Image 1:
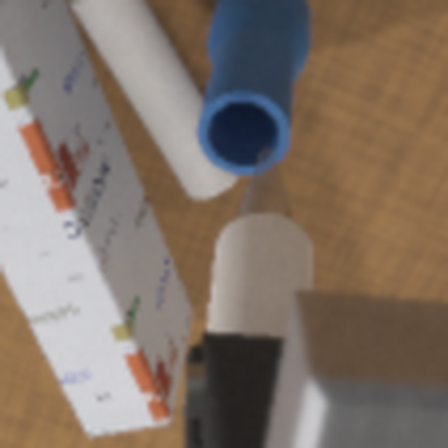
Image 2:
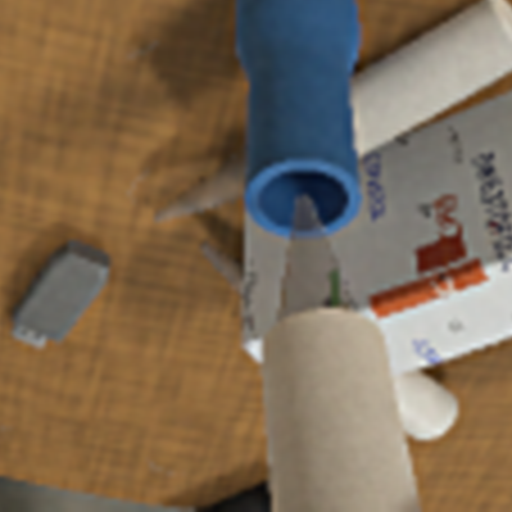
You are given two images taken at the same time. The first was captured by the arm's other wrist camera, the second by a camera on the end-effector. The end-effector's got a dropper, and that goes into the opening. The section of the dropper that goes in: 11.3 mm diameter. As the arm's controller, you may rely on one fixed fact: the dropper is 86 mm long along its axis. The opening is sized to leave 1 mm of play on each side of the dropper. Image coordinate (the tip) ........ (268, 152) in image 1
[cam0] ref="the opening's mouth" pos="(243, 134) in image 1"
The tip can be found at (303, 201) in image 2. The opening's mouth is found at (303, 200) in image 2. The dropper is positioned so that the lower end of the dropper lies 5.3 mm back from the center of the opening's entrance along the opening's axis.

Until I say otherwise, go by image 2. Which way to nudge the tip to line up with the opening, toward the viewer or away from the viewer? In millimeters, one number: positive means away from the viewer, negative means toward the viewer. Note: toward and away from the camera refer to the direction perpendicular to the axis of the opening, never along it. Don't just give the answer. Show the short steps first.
Image 2: tip at (303, 201), opening at (303, 200)
Image 1: tip at (268, 152), opening at (243, 134)
Let g be the gap along the axis, d the offset away from image 2's camera, and s the offset to the right in image 2
s ≈ 0.0 mm
In image 2 it looks 0.1 mm out along the axis: 0.68 g + 0.73 d = 0.1
In image 1 it looks 4.8 mm across the axis (right is positive): -1.0 d + 0.04 s = 4.8
Solving: g = 5.3 mm, d = -4.8 mm
So: 4.8
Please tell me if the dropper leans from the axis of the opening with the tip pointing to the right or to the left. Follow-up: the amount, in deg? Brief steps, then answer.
Tip at (303, 201)
50 mm back along its center line: (340, 473)
If it were straight, that would be at (315, 485)
The difference has a component of 25.7 px to the right
At about 9.53 px/mm, that's 25.7 / 9.53 = 2.7 mm
Its back end leans asin(2.7 / 50) = 3° that way, so its tip points to the left
So: 3 degrees left
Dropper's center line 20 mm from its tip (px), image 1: (265, 217)
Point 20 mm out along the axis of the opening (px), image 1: (234, 189)
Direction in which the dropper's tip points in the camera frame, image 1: [0.09, -0.67, 0.74]
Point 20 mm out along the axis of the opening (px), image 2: (307, 295)
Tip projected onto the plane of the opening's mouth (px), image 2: (302, 177)
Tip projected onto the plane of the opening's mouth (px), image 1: (269, 138)
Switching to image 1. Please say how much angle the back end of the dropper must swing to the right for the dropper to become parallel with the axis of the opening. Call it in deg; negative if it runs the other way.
-3
